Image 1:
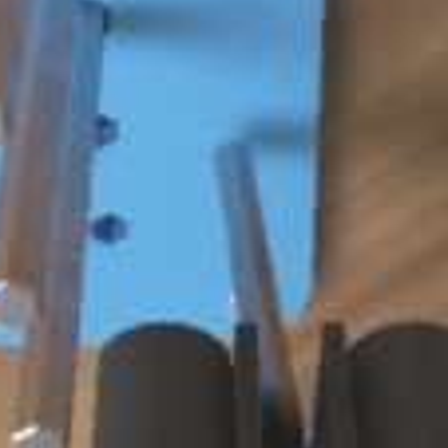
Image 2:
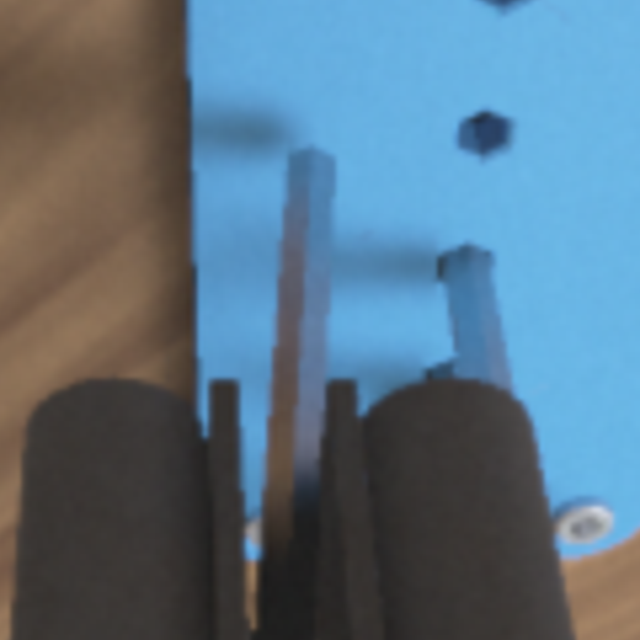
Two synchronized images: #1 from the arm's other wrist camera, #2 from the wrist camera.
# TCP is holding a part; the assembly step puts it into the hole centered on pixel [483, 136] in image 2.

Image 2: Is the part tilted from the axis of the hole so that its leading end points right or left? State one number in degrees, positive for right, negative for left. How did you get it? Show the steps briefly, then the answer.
Leading end at [311, 165]
30 mm back along its center line: [287, 556]
If it were straight, that would be at [347, 563]
The difference has a component of 57.1 px left
At about 20.75 px/mm, that's 57.1 / 20.75 = 2.8 mm
Its rear end leans asin(2.8 / 30) = 5° that way, so its leading end points right
Answer: 5
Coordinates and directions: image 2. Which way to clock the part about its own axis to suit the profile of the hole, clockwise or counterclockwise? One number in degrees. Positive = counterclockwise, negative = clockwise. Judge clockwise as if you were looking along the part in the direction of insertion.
2
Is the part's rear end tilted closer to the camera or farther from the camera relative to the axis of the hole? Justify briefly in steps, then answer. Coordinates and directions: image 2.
If it were straight, the part would be seen about 39° from end-on
It's seen about 38° from end-on
Its rear end leans 39 - 38 = 1° closer to the camera, so its leading end points farther from the camera
Answer: closer
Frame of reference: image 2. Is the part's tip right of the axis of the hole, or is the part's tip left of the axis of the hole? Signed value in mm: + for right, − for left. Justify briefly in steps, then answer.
Leading end at [311, 165], hole at [483, 136]
Gap along the axis ≈ 2.7 mm
Pushed straight in, it lands at [308, 136]
Its miss has a component of 172.9 px left
Scale that way ≈ 16.68 px/mm
Offset = 172.9 / 16.68 = 10.4 mm
Answer: -10.4
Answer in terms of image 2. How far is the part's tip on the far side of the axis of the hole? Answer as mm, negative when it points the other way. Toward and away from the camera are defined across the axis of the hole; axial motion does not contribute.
-2.3
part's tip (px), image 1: [230, 155]
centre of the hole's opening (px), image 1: [99, 133]
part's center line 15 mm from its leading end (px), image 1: [254, 285]
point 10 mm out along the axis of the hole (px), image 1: [92, 214]
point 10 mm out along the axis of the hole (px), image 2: [504, 247]
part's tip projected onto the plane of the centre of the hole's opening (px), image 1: [230, 134]
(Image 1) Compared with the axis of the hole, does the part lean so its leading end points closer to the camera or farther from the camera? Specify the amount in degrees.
0 degrees
